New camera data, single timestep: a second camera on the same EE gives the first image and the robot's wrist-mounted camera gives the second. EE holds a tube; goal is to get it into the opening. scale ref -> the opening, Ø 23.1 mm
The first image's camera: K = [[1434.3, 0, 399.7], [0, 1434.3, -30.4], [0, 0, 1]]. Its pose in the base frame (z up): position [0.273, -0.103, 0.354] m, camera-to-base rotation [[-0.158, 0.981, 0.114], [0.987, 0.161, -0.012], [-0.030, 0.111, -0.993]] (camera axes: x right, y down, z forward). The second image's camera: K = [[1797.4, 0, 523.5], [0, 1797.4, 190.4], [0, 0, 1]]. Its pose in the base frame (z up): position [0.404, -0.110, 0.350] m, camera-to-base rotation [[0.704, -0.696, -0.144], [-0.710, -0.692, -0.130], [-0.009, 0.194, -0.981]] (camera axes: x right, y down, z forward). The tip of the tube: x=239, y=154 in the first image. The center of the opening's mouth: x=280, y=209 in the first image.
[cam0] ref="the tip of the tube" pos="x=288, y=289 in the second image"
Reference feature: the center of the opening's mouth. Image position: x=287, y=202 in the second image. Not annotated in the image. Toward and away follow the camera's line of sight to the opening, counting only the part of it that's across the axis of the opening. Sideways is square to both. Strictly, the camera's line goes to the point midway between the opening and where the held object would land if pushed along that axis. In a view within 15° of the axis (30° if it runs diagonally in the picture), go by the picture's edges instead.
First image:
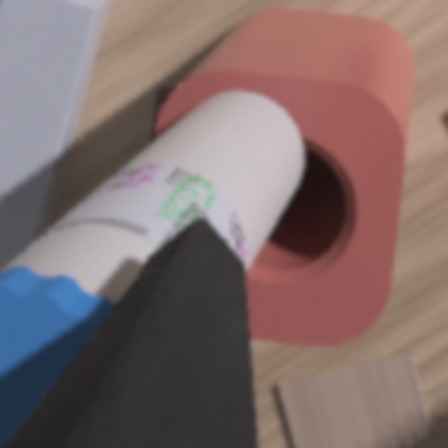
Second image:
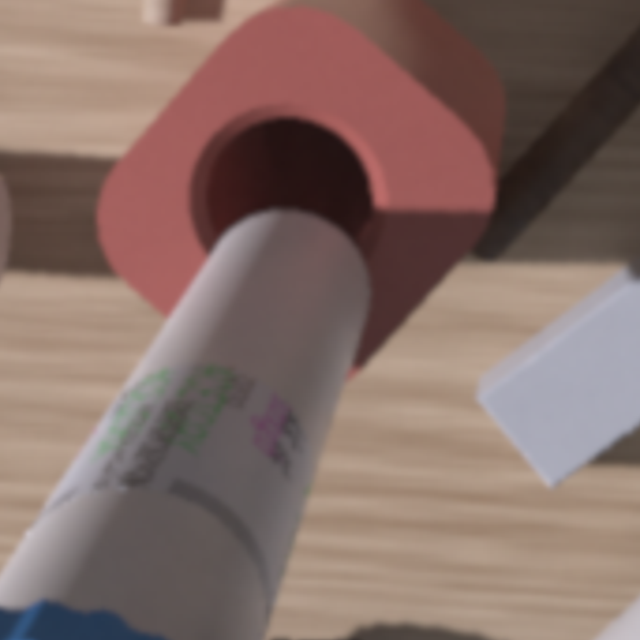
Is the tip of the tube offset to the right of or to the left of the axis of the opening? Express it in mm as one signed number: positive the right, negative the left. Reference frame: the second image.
6.3

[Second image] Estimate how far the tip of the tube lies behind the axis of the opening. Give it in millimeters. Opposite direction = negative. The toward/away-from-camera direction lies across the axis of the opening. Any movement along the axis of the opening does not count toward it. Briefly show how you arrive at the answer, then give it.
The second image: tip at x=288, y=289, opening at x=287, y=202
The first image: tip at x=239, y=154, opening at x=280, y=209
Let g be the gap along the axis, d the offset away from the second image's camera, and s the offset to the right in the second image
s ≈ 6.3 mm
In the second image it looks 9.8 mm out along the axis: 0.24 g + 0.97 d - 0.05 s = 9.8
In the first image it looks -6.0 mm out along the axis: 0.29 g - 0.86 d + 0.41 s = -6.0
Solving: g = 0.8 mm, d = 10.2 mm
Answer: 10.2

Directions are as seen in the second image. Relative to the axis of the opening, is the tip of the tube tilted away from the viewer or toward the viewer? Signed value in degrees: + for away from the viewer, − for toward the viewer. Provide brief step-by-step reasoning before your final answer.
If it were straight, the tube would be seen about 16° from end-on
It's seen about 19° from end-on
Its tail end leans 19 - 16 = 3° away from the viewer, so its tip points toward the viewer
Answer: -3
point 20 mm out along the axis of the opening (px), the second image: x=265, y=234
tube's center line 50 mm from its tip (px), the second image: x=224, y=422
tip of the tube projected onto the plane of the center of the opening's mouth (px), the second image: x=288, y=287
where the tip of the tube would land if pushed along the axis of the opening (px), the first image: x=240, y=153
